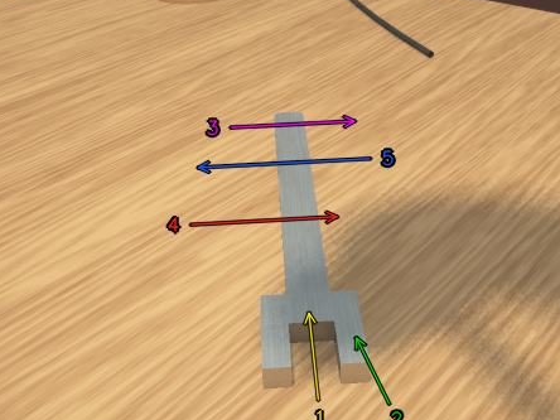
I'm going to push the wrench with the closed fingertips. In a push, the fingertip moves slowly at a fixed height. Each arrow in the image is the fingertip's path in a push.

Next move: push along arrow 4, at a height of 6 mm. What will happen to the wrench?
It slides, and turns clockwise by about 15° (seen from above).
